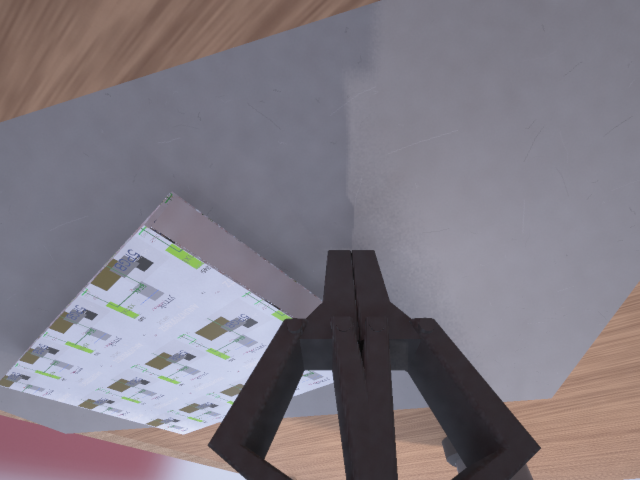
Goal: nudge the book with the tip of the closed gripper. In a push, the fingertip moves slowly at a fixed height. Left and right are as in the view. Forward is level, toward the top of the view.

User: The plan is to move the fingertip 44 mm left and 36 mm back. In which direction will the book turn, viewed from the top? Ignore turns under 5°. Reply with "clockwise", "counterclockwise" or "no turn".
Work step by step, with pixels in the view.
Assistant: The push goes from [349, 268] to [261, 315].
In the view, it goes mostly left.
The center of mass is at [179, 359]. Projected to the push's height, it's at [178, 363].
The push's line passes through the center of mass.
Pushing left, through the center of mass, slides it with almost no turn.
Answer: no turn
